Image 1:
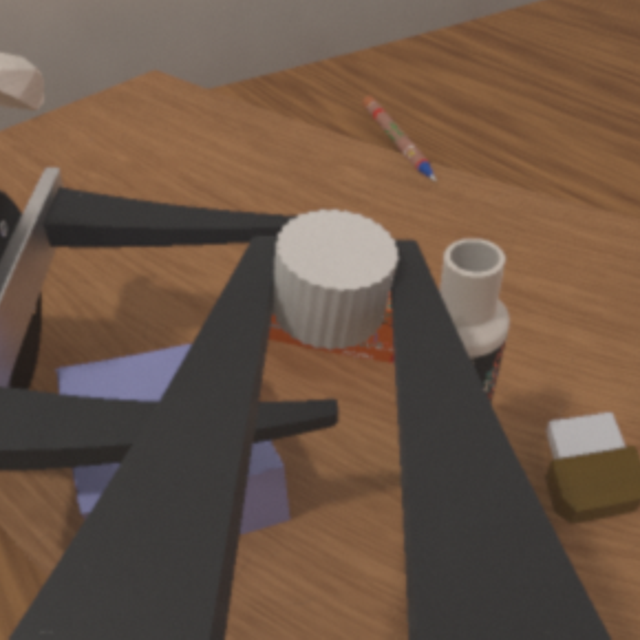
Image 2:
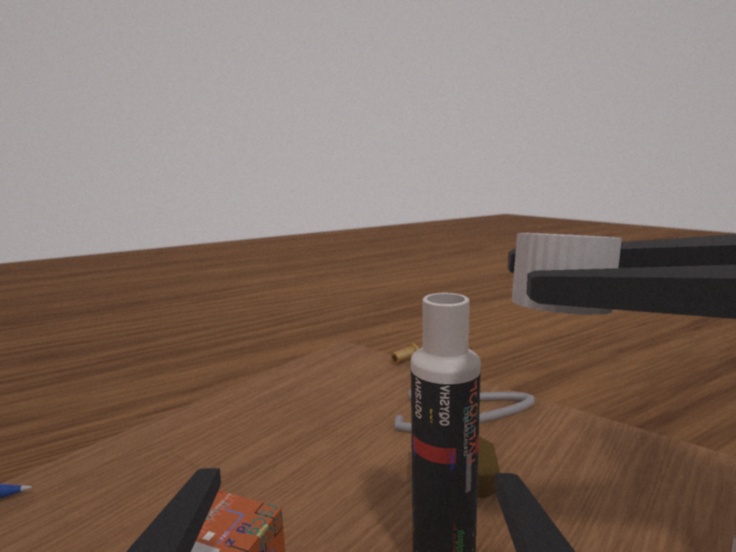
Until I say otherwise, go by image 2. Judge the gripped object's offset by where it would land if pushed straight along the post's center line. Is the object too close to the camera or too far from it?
Too close
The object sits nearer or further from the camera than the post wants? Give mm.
Nearer, 29.3 mm.
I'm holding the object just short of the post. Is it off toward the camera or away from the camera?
It's off toward the camera.
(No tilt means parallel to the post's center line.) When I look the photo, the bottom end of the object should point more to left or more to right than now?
right
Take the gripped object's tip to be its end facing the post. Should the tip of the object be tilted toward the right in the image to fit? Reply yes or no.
yes
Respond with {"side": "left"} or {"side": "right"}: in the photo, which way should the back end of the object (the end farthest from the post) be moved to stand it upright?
{"side": "left"}
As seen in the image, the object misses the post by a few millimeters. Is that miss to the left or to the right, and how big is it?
To the right, 29.3 mm
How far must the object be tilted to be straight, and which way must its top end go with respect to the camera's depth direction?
7 degrees, top end toward the camera
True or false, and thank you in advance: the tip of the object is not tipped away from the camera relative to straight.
True
